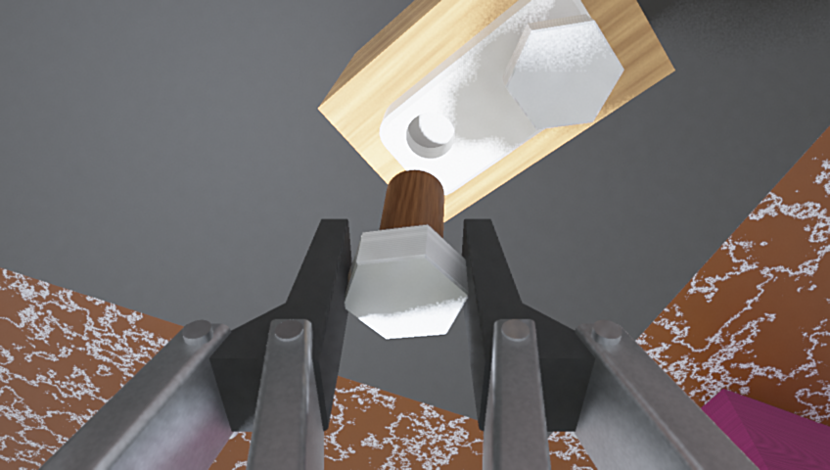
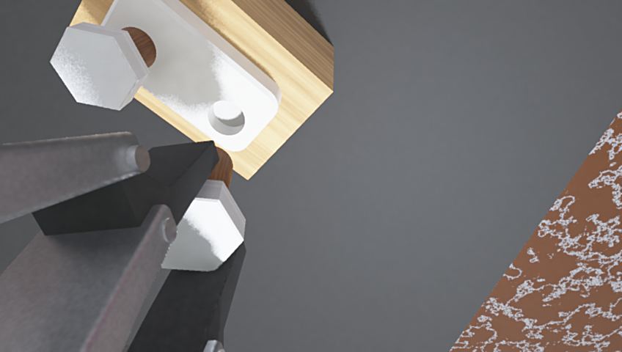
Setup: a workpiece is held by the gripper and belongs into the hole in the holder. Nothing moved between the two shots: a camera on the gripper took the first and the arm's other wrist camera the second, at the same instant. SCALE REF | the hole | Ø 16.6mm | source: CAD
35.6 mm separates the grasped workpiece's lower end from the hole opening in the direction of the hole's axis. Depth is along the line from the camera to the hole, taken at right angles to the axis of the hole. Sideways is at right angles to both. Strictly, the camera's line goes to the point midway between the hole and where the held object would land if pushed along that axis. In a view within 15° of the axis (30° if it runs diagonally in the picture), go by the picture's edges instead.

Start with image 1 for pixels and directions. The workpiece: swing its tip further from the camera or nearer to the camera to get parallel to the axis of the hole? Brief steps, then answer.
Tip at [415, 192]
30 mm back along its center line: [407, 267]
If it were straight, that would be at [407, 253]
The difference has a component of 14.6 px further from the camera
At about 3.51 px/mm, that's 14.6 / 3.51 = 4.2 mm
Its rear end leans asin(4.2 / 30) = 8° that way, so its tip points nearer to the camera
Answer: Further

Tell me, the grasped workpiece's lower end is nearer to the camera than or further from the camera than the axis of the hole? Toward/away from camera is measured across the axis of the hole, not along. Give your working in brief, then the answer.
Image 1: tip at [415, 192], hole at [430, 136]
Image 2: tip at [210, 163], hole at [226, 118]
Let g be the gap along the axis, d the offset away from image 1's camera, and s the offset to the right in image 1
s ≈ -2.3 mm
In image 1 it looks 15.6 mm out along the axis: 0.37 g + 0.93 d + 0.02 s = 15.6
In image 2 it looks 16.9 mm out along the axis: 0.47 g - 0.54 d - 0.7 s = 16.9
Solving: g = 35.6 mm, d = 2.7 mm
Answer: Further

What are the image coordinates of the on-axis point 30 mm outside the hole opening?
[426, 175]

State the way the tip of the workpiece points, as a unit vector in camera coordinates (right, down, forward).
[0.07, -0.65, 0.76]

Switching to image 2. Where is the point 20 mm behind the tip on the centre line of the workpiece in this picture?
[201, 194]

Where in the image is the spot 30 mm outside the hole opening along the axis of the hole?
[206, 151]

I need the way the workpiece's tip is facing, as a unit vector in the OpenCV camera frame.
[-0.08, -0.51, 0.86]

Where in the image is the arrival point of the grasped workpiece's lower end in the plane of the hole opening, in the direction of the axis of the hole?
[233, 123]

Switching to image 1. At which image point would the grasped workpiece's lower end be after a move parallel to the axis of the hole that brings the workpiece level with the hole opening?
[422, 142]
